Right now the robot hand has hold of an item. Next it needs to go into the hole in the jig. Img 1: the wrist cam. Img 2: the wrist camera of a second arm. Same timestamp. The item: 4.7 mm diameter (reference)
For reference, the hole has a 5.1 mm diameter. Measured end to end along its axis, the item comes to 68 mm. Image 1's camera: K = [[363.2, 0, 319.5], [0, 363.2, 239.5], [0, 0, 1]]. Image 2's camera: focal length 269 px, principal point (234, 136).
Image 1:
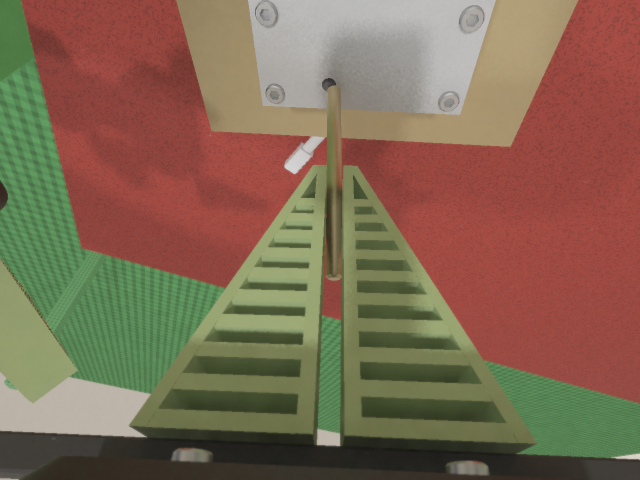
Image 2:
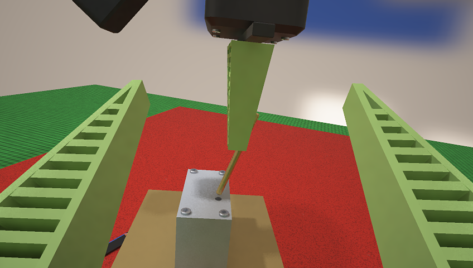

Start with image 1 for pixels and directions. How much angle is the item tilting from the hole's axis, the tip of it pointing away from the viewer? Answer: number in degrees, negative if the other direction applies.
-18

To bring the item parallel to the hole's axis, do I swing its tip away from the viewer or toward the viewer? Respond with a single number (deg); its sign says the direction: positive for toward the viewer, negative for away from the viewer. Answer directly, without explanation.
-18

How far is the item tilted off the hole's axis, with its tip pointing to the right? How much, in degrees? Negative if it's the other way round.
-7

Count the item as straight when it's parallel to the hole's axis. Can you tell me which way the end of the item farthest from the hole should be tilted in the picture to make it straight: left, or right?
Left

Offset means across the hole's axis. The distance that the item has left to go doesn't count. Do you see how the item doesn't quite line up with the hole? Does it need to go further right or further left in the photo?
It needs to go further left.
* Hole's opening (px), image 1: (329, 85)
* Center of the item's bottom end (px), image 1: (334, 89)
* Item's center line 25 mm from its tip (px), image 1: (334, 149)
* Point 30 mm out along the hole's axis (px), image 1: (320, 133)
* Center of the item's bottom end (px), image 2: (218, 193)
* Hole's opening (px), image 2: (218, 198)
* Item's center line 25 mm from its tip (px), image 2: (231, 165)
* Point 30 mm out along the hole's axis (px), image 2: (221, 163)
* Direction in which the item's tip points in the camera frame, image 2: [-0.41, 0.89, 0.19]
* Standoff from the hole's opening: 0.003 m
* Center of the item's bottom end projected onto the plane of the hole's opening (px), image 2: (218, 197)
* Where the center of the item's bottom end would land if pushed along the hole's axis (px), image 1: (334, 84)
